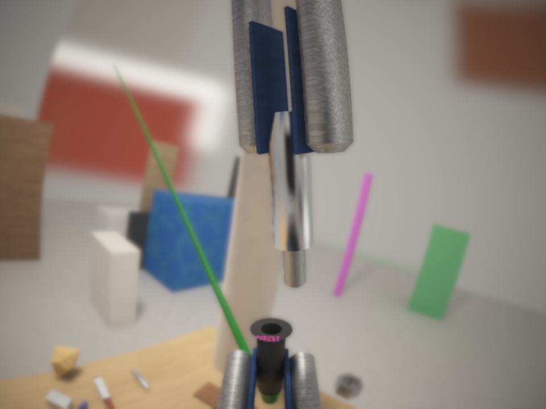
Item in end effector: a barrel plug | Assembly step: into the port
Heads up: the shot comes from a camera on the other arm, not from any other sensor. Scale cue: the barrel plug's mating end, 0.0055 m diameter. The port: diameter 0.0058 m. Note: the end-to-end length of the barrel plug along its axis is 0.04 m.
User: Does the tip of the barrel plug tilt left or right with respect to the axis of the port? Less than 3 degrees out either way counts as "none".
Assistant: Right
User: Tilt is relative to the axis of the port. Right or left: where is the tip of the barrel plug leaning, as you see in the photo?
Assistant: right
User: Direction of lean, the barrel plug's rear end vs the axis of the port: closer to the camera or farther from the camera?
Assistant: Closer
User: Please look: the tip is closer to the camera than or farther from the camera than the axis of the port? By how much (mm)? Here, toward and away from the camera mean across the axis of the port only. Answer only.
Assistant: Closer, 1 mm
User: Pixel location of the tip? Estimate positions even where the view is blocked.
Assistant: (295, 284)
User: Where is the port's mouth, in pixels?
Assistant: (271, 328)
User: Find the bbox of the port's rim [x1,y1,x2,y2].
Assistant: [260, 323, 282, 334]
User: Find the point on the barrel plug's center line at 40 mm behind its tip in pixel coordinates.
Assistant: (287, 113)
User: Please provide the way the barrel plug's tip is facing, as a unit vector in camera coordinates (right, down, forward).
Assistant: [0.06, 0.97, 0.25]
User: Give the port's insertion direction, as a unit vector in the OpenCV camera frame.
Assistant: [-0.02, 0.99, 0.15]
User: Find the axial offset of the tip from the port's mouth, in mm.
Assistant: 15 mm
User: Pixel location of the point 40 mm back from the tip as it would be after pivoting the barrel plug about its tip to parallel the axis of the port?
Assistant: (301, 115)
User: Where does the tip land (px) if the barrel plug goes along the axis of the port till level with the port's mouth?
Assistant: (292, 332)
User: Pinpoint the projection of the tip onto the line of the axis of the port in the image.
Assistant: (272, 280)
